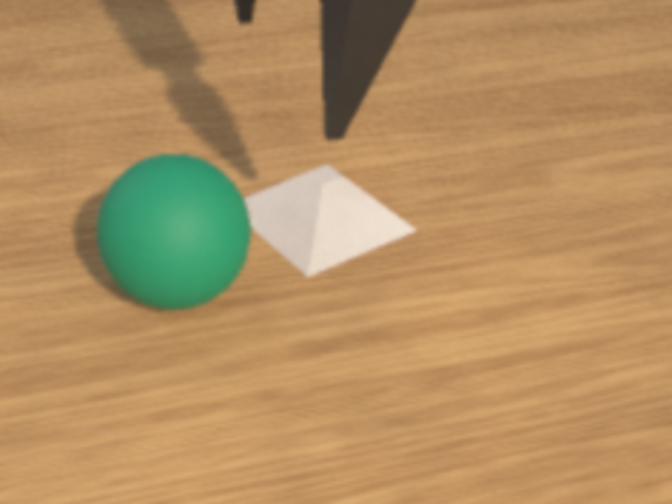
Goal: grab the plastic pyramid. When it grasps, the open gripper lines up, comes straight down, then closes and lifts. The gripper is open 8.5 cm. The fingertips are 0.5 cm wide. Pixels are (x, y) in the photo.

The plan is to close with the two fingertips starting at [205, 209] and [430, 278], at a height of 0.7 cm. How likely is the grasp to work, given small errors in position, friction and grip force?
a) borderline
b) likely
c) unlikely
c
